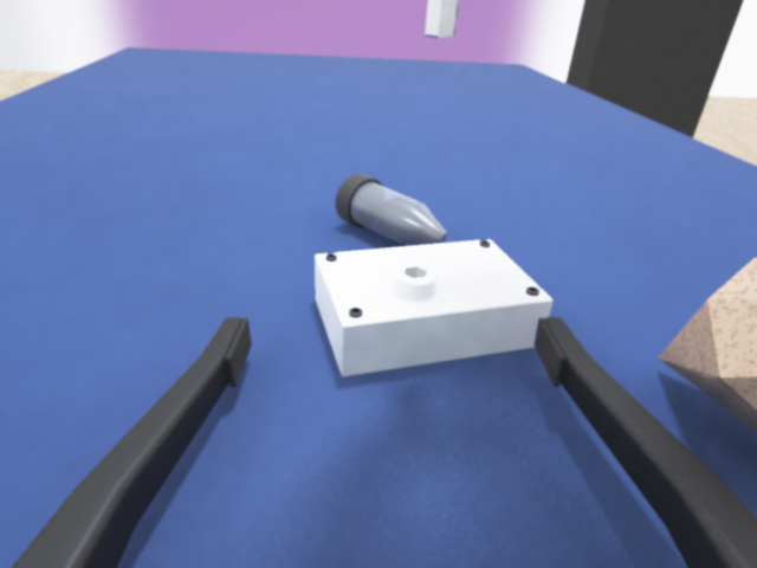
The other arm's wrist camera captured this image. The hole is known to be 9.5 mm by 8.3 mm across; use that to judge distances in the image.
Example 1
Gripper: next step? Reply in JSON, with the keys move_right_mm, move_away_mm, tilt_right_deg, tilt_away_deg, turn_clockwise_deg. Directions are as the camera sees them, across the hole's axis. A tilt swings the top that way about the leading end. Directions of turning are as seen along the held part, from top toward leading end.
{"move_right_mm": 0.1, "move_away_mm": -0.2, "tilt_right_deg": 0, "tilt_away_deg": 0, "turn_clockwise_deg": 0}
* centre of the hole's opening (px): [415, 272]
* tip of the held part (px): [439, 36]
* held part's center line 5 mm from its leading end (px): [441, 16]
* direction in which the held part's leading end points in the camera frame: [-0.05, 0.86, 0.51]
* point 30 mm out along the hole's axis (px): [423, 193]

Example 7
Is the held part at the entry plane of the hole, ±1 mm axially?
no
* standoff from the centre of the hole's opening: 76.3 mm
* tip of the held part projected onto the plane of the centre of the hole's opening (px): [415, 272]
